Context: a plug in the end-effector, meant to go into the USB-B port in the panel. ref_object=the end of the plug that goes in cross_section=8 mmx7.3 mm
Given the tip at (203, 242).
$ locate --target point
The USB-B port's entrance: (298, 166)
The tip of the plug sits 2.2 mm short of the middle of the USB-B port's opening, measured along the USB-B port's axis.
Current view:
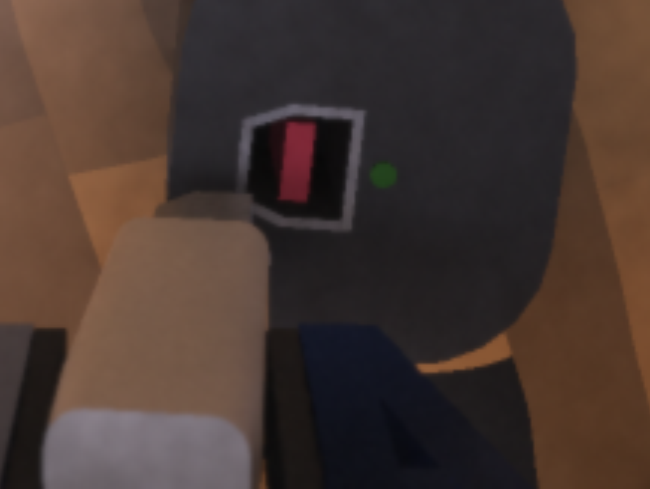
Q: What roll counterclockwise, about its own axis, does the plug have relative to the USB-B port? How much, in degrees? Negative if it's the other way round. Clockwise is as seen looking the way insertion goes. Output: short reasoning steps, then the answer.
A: Across its tip, its midline runs from (156, 240) to (251, 244)
Matched to the USB-B port, that would run from (156, 236) to (251, 248)
So it's rolled about 5° counterclockwise
So: 5
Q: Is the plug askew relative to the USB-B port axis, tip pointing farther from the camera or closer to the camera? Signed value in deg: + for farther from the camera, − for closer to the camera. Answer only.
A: 8
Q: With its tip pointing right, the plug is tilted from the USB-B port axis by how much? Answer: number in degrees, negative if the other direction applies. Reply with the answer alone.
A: 4
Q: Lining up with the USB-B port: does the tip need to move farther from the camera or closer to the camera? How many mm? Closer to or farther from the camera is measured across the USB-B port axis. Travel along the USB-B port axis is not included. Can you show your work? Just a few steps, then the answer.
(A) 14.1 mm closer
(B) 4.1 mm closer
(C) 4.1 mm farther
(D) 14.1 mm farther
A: Tip at (203, 242), USB-B port at (298, 166)
Gap along the axis ≈ 2.2 mm
Pushed straight in, it lands at (203, 229)
Its miss has a component of 50.0 px farther from the camera
Scale that way ≈ 12.08 px/mm
Offset = 50.0 / 12.08 = 4.1 mm
So: B
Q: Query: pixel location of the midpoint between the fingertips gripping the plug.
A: (165, 390)
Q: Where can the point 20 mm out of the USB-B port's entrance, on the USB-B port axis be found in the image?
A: (329, 305)
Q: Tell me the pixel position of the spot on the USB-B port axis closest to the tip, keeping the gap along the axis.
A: (301, 178)
